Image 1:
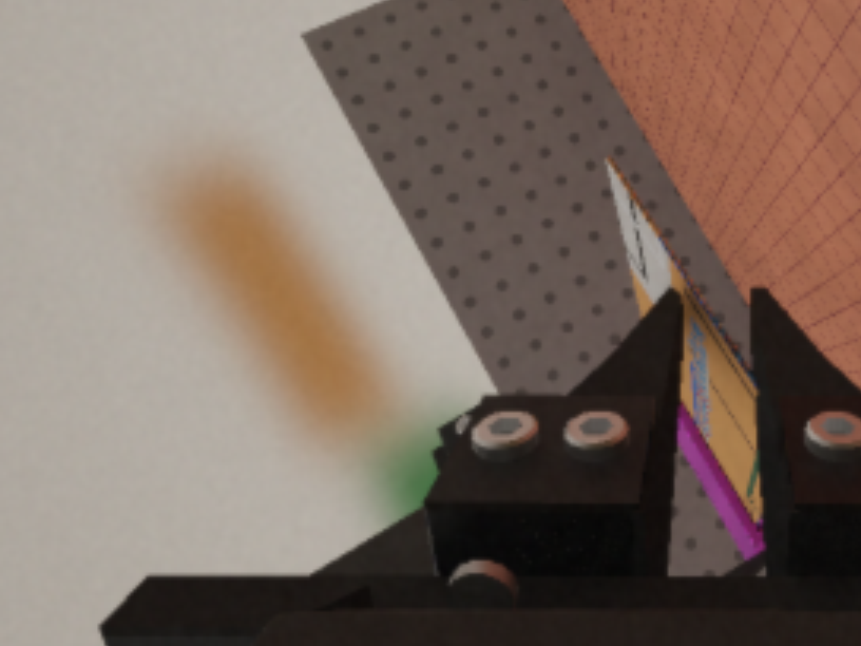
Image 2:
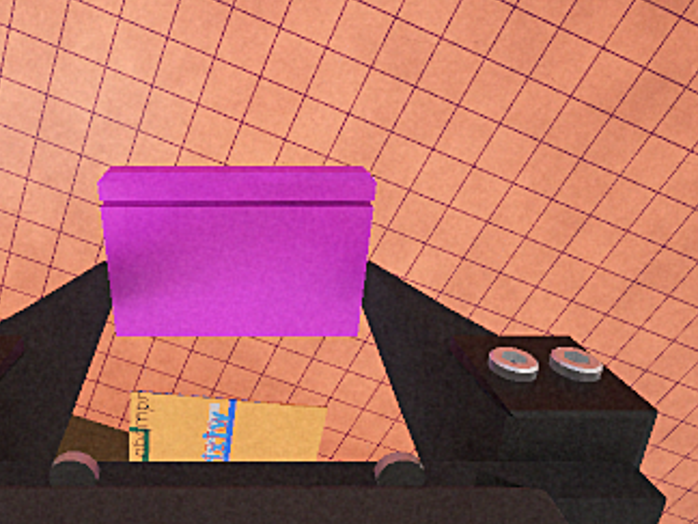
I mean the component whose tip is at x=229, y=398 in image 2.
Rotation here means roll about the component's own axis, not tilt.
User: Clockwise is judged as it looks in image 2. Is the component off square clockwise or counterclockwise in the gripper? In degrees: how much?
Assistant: 31° clockwise
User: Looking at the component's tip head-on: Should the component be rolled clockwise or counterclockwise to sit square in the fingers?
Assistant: Counterclockwise
